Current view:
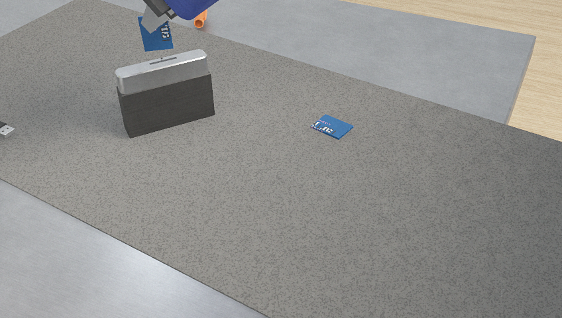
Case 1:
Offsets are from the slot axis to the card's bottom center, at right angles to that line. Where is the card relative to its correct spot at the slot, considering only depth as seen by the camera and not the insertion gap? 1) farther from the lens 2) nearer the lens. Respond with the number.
2
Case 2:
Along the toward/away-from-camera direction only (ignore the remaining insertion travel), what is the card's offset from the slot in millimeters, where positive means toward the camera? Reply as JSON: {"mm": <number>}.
{"mm": 21.9}
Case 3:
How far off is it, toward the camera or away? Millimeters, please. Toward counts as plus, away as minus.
+21.9 mm
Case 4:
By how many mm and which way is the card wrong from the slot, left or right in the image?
1.9 mm left
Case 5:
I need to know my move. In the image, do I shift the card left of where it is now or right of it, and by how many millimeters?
Right of it, 1.9 mm
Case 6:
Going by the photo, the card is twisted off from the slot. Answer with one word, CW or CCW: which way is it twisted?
CW
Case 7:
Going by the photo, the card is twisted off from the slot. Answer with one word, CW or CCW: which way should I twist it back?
CCW
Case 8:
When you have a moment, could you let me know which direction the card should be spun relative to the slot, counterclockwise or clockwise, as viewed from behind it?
Counterclockwise
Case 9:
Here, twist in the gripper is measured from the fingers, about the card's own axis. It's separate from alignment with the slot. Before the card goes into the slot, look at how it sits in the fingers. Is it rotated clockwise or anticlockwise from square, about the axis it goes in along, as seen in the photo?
It's rotated anticlockwise from square.
